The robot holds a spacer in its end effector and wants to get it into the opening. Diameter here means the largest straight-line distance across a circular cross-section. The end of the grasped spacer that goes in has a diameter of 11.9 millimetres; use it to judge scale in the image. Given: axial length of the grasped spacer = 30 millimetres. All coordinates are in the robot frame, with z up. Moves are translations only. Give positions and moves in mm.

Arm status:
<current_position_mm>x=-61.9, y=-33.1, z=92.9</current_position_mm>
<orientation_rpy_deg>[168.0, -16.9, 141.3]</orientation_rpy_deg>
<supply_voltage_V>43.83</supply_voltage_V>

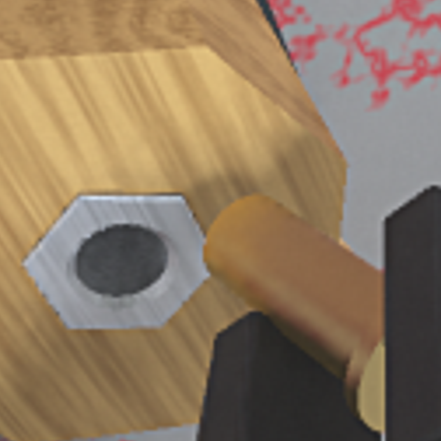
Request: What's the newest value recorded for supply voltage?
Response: 43.83 V
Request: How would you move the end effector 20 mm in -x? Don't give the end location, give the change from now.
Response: x=-20.0, y=0.0, z=0.0
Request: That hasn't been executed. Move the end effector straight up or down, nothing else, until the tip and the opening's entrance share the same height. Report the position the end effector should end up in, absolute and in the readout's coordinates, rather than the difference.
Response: x=-61.9, y=-33.1, z=81.9
